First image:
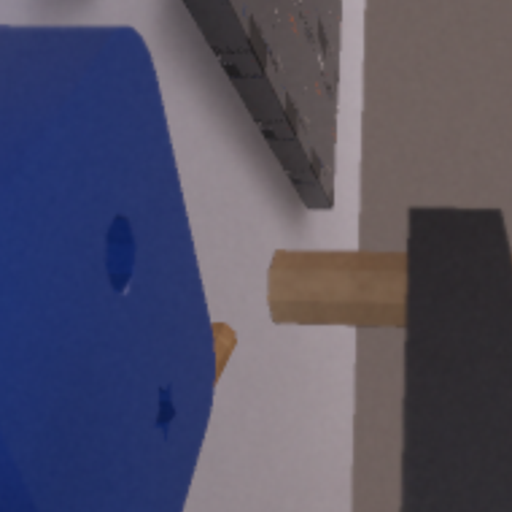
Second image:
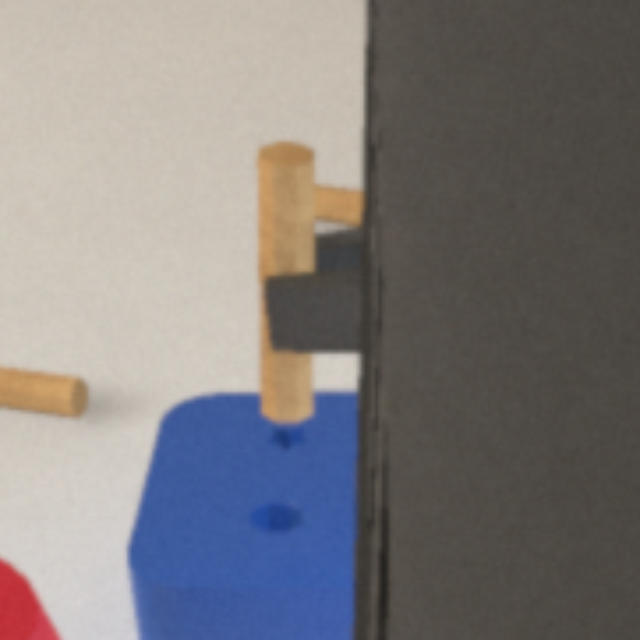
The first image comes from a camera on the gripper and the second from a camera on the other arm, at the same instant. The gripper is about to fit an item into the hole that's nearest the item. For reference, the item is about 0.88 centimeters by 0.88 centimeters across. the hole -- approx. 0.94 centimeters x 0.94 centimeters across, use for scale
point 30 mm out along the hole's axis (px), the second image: [265, 361]
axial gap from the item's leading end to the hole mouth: 19.8 mm
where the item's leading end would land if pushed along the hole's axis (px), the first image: [119, 284]
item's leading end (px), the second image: [287, 409]
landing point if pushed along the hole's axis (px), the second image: [293, 509]

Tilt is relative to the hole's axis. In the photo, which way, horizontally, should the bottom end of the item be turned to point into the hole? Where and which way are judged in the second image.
Right
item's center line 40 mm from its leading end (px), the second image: [286, 183]

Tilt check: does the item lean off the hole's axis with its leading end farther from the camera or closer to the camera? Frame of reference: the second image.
farther

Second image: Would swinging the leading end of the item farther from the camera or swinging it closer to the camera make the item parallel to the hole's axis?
closer
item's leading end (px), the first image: [277, 287]

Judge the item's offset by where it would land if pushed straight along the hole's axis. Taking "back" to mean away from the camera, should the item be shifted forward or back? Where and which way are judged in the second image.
forward
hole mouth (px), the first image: [121, 254]
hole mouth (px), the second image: [276, 516]
